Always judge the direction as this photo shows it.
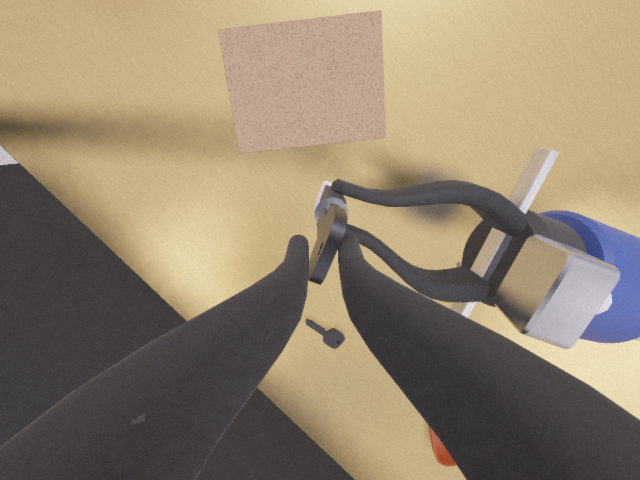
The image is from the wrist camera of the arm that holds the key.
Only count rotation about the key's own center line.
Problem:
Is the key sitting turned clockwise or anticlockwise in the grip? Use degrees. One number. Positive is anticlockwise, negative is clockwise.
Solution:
-22

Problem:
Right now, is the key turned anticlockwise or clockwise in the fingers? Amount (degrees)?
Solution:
Clockwise, 22°
